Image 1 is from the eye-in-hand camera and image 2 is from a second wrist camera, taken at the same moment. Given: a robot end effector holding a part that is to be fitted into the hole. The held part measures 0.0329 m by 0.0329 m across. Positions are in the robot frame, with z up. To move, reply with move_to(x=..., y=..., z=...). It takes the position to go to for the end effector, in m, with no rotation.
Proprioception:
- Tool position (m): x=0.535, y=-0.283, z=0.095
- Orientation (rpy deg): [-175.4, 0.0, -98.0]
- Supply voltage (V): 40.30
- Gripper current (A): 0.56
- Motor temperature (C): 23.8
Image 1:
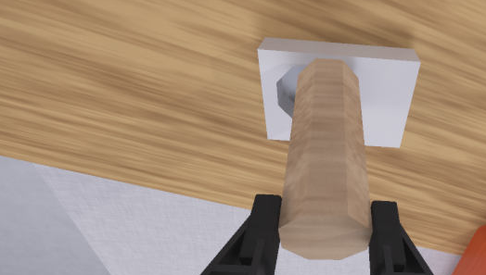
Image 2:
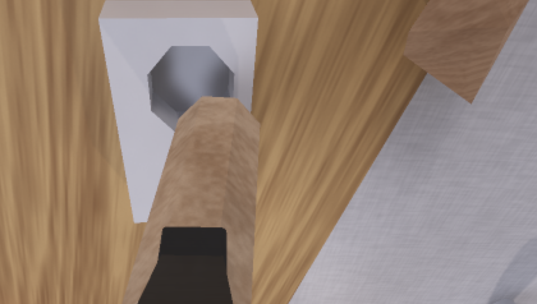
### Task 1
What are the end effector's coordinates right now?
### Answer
x=0.535, y=-0.283, z=0.095
